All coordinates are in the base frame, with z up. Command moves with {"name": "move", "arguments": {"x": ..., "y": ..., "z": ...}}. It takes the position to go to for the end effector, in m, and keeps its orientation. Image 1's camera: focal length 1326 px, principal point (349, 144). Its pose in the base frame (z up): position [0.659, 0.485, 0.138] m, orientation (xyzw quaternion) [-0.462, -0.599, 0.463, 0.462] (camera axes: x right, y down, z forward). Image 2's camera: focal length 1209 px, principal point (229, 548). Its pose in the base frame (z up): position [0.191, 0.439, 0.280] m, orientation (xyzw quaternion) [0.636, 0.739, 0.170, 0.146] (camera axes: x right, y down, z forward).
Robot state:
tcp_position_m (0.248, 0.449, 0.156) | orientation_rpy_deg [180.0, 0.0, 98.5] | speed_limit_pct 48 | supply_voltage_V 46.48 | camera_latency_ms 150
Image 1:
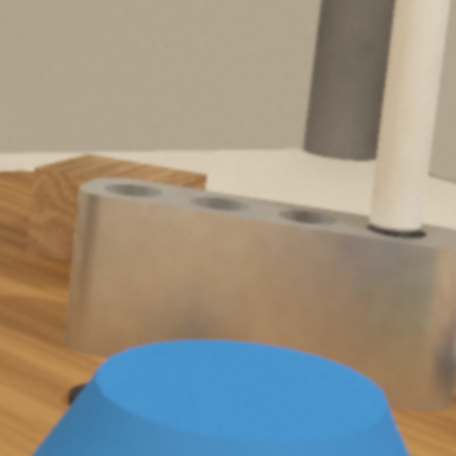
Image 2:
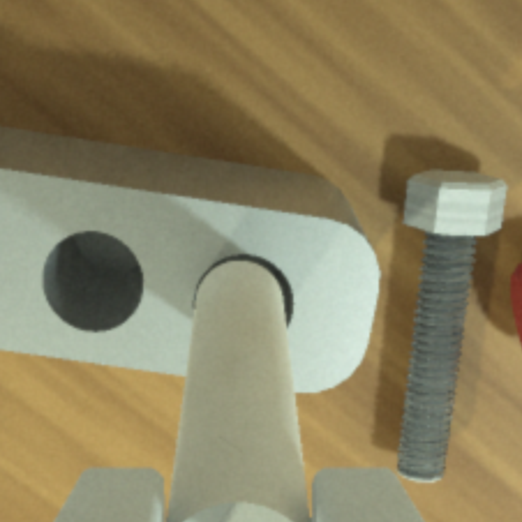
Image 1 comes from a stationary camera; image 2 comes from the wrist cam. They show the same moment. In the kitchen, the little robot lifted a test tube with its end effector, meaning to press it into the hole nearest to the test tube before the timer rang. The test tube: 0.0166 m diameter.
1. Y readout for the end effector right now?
0.449
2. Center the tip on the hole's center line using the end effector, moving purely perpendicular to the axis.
{"name": "move", "arguments": {"x": 0.249, "y": 0.450, "z": 0.156}}
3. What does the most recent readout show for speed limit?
48%
